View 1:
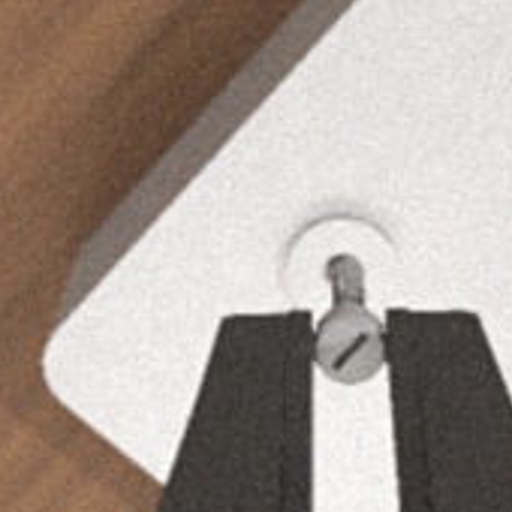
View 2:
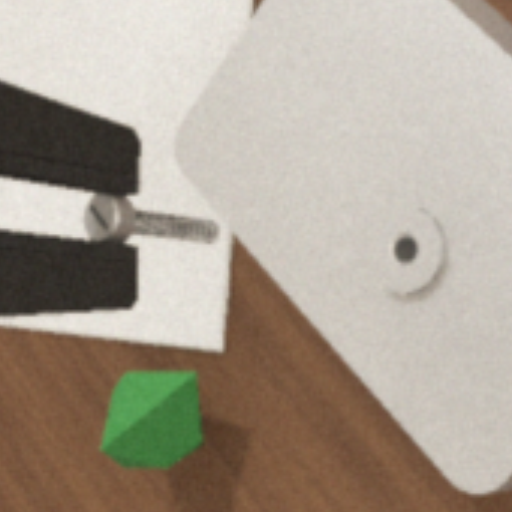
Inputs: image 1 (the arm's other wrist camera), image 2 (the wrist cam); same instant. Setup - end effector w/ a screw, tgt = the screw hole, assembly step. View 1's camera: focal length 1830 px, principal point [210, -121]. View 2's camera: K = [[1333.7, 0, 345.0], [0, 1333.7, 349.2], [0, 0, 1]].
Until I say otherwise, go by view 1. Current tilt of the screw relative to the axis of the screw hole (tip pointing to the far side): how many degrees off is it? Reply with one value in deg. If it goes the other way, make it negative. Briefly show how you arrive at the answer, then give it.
If it were straight, the screw would be seen about 23° from end-on
It's seen about 19° from end-on
Its back end leans 23 - 19 = 4° to the near side, so its tip points to the far side
Answer: 4
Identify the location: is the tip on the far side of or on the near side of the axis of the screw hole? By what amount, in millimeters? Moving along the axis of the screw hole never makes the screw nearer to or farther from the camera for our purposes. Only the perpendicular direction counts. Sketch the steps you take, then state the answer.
View 1: tip at [347, 273], screw hole at [342, 273]
View 2: tip at [211, 231], screw hole at [403, 249]
Let g be the gap along the axis, d the offset away from view 1's camera, and s the offset to the right in view 1
s ≈ 0.4 mm
In view 1 it looks 0.0 mm out along the axis: 0.39 g + 0.92 d = 0.0
In view 2 it looks 23.2 mm out along the axis: 0.52 g - 0.84 d + 0.14 s = 23.2
Solving: g = 26.4 mm, d = -11.2 mm
Answer: near side, 11.2 mm
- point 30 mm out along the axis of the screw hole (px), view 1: [347, 412]
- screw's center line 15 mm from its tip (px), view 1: [349, 336]
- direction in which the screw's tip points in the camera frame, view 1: [0.06, -0.12, 0.99]
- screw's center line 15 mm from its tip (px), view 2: [119, 220]
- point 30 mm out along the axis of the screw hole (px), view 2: [268, 228]
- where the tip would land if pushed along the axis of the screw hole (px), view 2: [332, 249]
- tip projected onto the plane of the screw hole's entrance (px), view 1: [343, 168]
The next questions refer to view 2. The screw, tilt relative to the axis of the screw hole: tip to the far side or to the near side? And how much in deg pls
near side, 4°
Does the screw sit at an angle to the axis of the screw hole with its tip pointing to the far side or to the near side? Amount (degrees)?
near side, 4°
